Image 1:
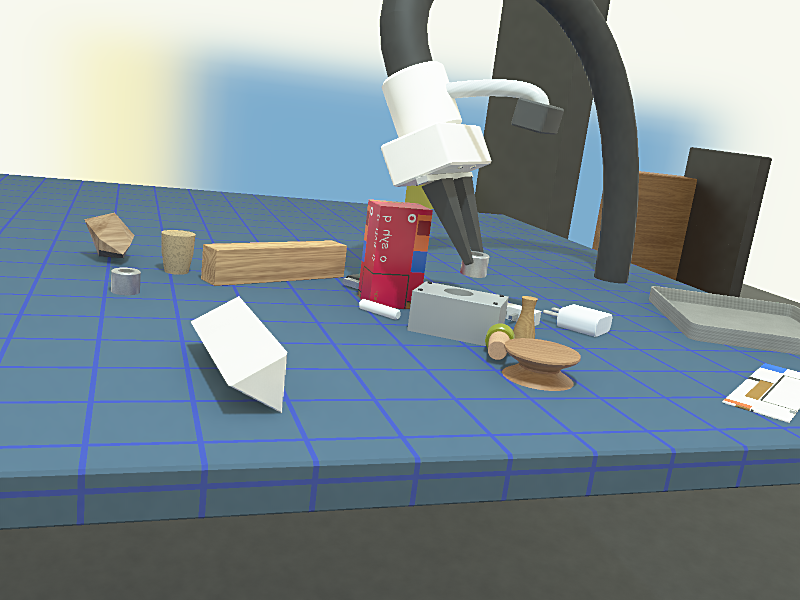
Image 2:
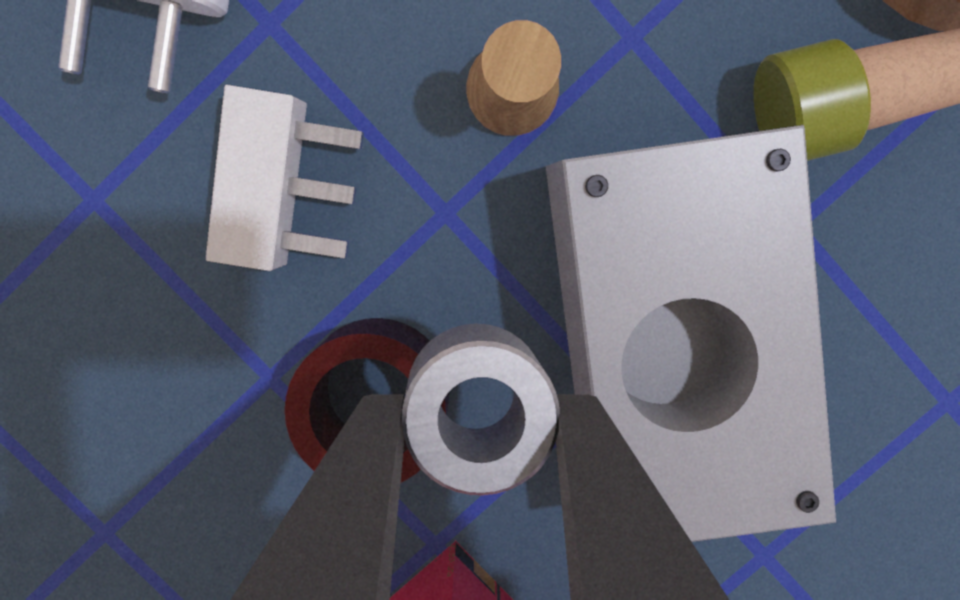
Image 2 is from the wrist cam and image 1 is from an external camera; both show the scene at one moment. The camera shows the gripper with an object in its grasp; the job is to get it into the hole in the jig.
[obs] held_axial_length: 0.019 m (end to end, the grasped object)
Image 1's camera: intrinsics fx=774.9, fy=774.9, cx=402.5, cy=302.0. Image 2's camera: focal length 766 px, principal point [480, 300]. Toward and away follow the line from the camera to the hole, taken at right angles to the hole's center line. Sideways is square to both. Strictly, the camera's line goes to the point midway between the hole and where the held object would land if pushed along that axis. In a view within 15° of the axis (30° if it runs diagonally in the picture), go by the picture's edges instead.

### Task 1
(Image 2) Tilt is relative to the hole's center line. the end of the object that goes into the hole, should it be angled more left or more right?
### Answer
right

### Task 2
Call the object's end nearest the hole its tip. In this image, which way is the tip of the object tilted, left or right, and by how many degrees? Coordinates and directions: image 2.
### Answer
Left, 3.3 degrees

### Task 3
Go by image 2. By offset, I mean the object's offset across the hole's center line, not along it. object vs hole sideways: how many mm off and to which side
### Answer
35.9 mm, left

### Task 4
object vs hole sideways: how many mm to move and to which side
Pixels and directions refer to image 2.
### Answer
35.9 mm, right

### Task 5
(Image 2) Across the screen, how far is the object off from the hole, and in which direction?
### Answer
35.9 mm to the left
